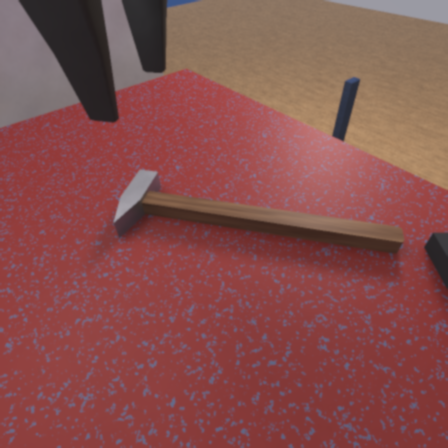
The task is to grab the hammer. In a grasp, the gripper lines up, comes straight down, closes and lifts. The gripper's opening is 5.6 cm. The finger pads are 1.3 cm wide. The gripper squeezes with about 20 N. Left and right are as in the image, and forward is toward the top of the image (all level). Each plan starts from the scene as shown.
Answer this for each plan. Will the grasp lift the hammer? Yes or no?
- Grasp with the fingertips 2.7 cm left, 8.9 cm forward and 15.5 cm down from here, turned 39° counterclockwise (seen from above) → No
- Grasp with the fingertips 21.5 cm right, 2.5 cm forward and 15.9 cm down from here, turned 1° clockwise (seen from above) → No
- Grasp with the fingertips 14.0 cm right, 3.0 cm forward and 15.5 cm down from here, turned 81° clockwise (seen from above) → No
